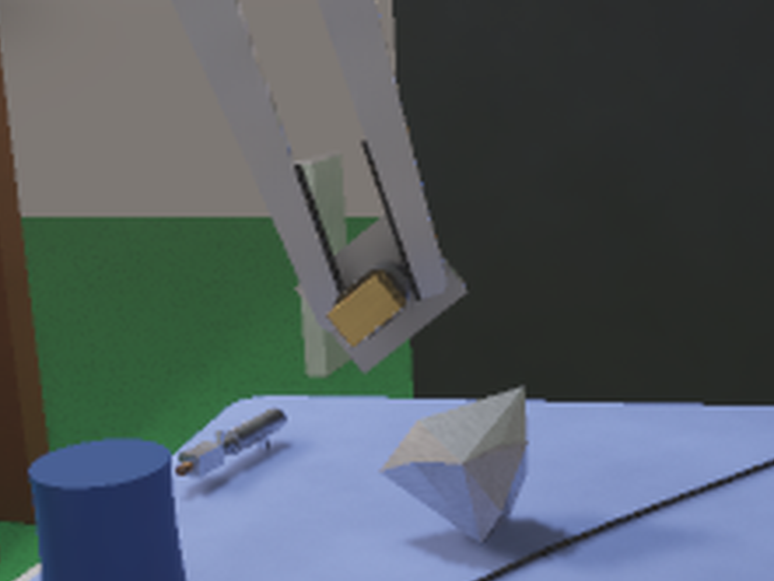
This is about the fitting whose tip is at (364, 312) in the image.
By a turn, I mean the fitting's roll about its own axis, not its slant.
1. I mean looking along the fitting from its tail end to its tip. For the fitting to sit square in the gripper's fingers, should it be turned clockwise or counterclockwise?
Counterclockwise
